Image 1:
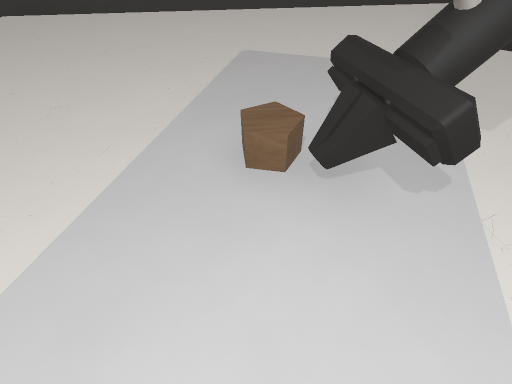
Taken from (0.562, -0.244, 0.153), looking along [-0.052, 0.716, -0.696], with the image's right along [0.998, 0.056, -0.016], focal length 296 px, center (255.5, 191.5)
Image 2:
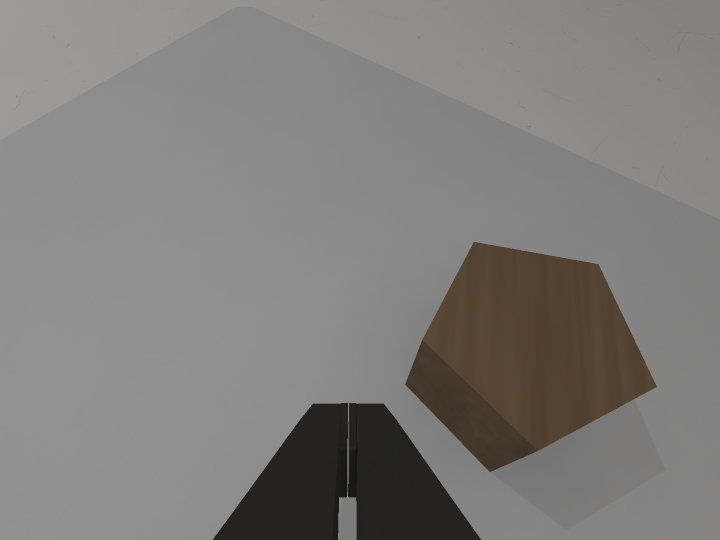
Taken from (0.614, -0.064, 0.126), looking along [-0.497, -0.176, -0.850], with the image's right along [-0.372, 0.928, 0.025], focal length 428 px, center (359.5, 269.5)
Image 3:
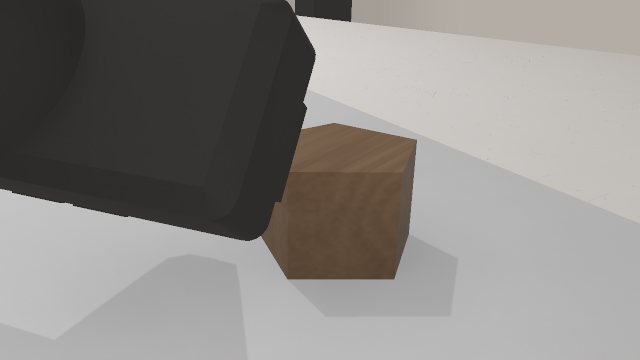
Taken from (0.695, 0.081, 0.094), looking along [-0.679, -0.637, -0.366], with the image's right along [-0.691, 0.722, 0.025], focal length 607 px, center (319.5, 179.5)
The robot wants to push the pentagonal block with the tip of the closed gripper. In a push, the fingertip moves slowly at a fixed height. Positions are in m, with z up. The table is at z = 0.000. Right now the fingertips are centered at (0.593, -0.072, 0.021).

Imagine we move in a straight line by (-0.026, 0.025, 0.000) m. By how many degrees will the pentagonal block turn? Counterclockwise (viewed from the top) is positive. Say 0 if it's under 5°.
0

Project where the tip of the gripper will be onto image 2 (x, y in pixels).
(478, 365)

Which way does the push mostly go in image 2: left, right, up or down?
right

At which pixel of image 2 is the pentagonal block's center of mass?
(512, 355)
